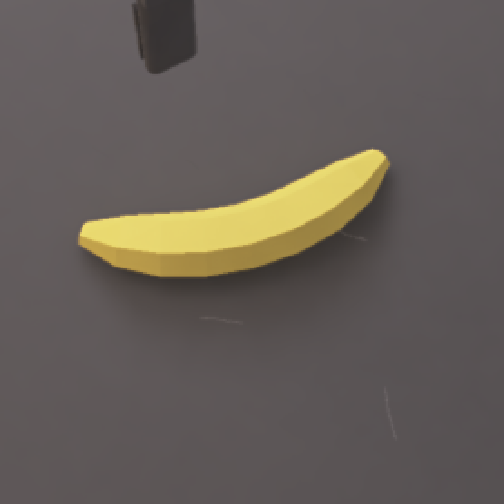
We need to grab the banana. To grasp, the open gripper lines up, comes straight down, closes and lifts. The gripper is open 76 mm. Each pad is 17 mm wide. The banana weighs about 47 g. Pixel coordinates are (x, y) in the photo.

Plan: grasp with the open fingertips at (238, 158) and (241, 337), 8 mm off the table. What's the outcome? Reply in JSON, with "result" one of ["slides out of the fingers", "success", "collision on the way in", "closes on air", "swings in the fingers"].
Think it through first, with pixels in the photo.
Way in: clear.
The fingers overlap it by 16 mm from their tips.
Width at the pads: 30 mm
Once gripped, the pads press on it about 5° from head-on.
Weight: about 47 g
Center of mass: (242, 226), 5 mm horizontally from the middle of where it's gripped
The pads can hold that.
Answer: {"result": "success"}
